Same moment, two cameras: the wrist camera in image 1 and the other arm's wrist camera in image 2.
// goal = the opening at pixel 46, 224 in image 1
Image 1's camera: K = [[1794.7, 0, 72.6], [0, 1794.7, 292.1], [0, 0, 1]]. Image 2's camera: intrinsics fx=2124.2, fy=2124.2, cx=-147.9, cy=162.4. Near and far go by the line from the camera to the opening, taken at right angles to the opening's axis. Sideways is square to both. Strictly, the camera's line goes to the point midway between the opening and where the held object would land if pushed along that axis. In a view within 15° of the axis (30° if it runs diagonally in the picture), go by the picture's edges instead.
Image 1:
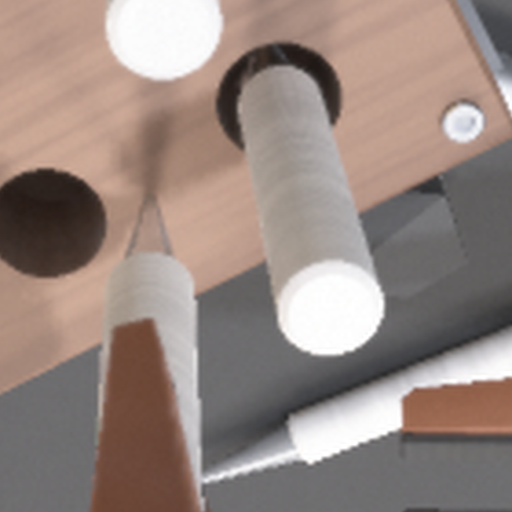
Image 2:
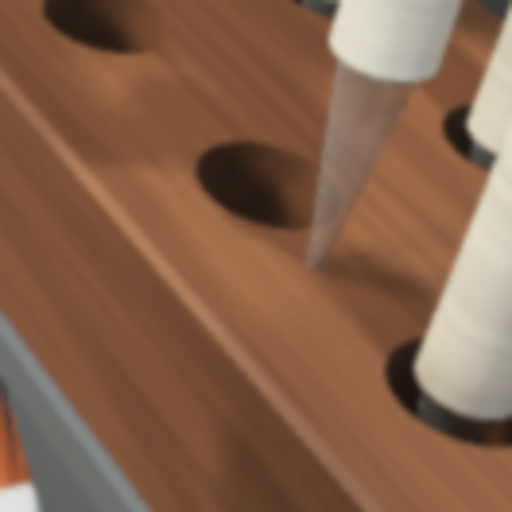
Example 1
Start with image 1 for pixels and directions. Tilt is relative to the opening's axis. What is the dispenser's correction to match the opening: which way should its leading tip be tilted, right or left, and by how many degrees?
Left, 2 degrees

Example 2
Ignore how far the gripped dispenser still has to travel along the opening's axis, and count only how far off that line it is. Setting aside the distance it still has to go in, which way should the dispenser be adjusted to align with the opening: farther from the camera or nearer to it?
Farther

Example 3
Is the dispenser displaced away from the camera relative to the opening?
No

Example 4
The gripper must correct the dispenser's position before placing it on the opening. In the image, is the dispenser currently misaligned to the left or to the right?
To the right

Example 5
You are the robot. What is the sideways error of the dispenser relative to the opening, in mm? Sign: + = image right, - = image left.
+12.7 mm
